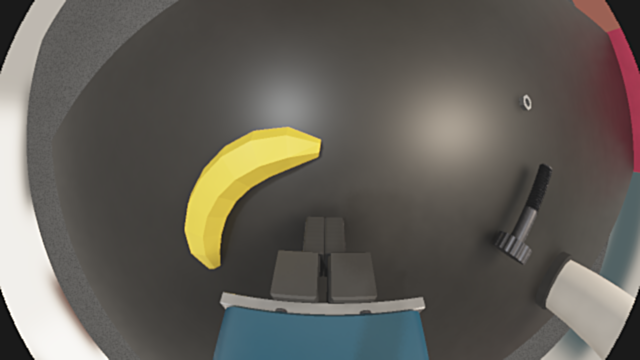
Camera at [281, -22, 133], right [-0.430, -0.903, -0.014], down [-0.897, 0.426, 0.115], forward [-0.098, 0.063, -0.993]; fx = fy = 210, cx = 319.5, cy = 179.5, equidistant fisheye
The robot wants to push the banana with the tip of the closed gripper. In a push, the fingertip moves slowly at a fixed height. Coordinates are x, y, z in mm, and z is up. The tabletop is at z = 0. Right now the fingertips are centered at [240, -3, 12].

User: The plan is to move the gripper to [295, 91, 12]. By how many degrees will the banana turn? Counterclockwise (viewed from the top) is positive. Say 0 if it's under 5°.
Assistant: -41
